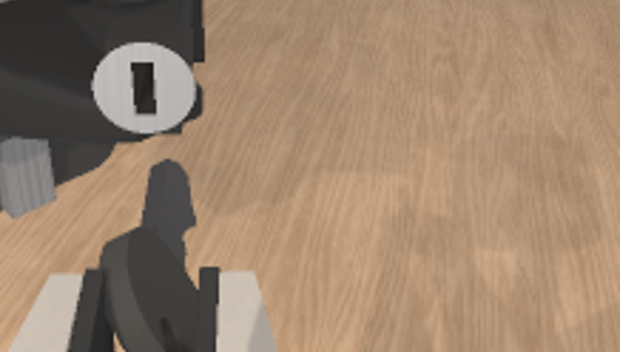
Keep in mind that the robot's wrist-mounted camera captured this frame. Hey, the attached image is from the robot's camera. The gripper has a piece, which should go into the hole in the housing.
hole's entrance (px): [144, 88]
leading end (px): [175, 174]
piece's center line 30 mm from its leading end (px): [160, 300]
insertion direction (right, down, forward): [0.01, -0.65, 0.76]
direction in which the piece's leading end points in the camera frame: [-0.02, -0.58, 0.81]
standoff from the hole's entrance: 3.2 mm
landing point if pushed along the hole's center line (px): [177, 162]

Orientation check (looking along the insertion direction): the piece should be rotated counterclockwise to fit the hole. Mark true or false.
False

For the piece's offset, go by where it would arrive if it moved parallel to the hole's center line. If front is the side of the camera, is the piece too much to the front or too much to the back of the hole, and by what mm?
Too much to the back, 10.6 mm.

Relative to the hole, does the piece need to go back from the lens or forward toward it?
Forward toward the lens, 10.6 mm.

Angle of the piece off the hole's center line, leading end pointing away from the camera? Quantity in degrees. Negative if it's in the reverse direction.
5

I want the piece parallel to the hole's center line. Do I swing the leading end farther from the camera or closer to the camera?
closer
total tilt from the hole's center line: 5°
